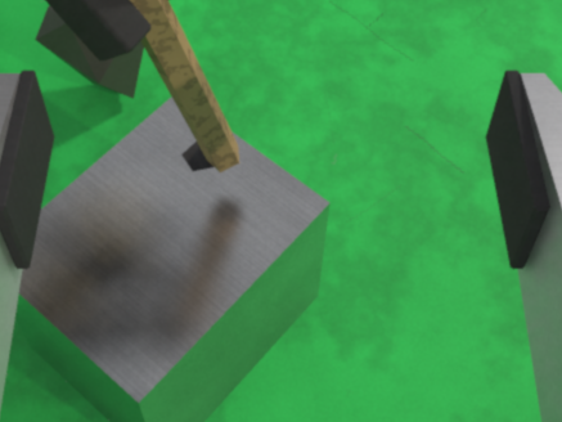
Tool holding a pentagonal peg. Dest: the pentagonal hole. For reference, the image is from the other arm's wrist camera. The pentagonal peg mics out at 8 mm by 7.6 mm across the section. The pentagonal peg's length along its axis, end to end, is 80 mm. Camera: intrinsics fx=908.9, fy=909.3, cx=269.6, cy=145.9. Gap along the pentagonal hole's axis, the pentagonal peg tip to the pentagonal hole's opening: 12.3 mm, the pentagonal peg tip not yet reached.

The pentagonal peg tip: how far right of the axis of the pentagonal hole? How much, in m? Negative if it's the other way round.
+0.0056

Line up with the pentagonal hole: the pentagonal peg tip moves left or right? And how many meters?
0.0056 m left

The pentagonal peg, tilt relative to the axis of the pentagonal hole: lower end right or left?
right

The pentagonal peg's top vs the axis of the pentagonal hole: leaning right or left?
left

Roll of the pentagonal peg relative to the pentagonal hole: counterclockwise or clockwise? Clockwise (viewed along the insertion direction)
counterclockwise

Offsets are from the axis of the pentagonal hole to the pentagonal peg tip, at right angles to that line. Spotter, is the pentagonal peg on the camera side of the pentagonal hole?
Yes

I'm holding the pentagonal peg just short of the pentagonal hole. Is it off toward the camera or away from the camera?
It's off toward the camera.

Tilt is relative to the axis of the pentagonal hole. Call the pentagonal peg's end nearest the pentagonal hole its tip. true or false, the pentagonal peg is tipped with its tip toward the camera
false

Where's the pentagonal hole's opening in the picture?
(201, 156)

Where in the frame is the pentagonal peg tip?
(224, 156)

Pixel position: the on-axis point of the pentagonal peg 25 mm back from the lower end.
(195, 99)

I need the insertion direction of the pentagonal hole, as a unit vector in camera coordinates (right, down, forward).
[-0.01, 0.56, 0.83]

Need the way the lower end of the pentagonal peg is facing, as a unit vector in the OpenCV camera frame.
[0.20, 0.48, 0.85]

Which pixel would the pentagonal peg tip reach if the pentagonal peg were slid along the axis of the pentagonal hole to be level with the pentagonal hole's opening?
(226, 184)

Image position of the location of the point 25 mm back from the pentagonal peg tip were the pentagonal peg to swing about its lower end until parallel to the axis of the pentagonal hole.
(220, 90)
